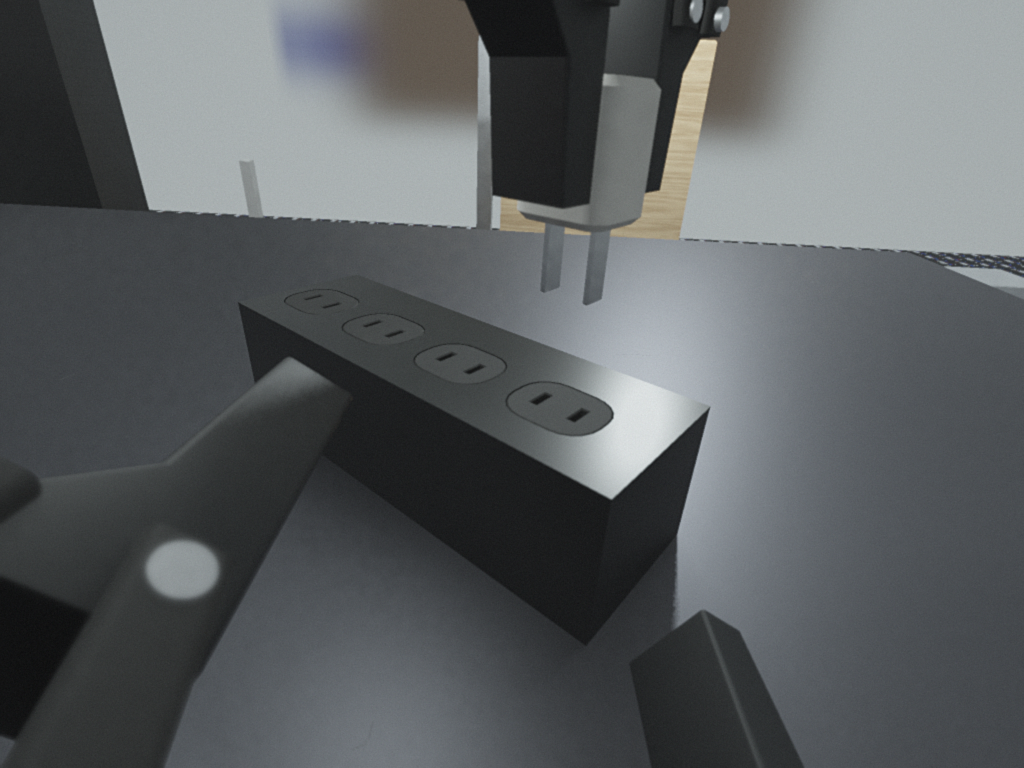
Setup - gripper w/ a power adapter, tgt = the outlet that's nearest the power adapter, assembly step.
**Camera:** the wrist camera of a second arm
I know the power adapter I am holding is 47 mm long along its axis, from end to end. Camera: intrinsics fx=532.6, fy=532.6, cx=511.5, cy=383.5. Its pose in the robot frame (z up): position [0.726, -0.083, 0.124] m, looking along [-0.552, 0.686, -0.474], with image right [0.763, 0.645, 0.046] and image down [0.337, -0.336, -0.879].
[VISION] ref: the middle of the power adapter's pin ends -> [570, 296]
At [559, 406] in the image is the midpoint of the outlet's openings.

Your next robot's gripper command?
It's lined up and straight, so slide it straight in.
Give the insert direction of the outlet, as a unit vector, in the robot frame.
[0.00, 0.00, -1.00]
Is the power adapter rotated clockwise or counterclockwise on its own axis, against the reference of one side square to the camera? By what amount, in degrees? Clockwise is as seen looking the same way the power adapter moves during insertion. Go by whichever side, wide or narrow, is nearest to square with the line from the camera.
33° clockwise
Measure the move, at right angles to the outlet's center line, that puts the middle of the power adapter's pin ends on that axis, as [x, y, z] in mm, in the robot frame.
[0.0, 0.0, 0.0]
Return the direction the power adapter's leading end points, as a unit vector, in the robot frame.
[0.00, 0.00, -1.00]
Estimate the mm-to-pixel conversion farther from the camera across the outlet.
1.8
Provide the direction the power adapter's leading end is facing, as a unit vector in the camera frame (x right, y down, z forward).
[-0.05, 0.88, 0.47]
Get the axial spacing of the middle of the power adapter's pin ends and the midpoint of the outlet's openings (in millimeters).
31.9
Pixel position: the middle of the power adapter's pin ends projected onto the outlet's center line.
[570, 296]
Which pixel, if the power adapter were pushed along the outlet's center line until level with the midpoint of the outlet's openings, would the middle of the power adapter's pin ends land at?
[559, 406]
